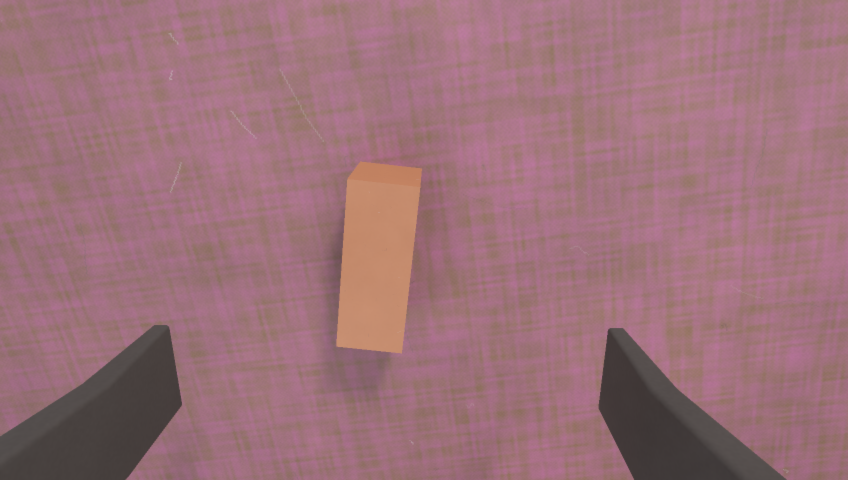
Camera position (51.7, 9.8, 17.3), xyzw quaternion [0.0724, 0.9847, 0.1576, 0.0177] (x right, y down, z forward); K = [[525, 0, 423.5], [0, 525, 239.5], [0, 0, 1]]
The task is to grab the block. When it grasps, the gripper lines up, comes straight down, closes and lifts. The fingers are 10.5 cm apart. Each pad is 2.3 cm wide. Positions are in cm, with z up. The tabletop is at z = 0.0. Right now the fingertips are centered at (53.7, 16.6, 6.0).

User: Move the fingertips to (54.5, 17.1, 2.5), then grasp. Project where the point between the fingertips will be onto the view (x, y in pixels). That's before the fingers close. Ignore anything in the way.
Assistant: (375, 322)

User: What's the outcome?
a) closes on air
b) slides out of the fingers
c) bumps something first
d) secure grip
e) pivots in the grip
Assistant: d

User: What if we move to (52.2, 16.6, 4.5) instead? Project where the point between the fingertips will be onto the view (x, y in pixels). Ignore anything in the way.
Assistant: (449, 330)

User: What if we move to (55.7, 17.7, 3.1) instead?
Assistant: (339, 356)

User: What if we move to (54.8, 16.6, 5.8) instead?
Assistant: (347, 369)
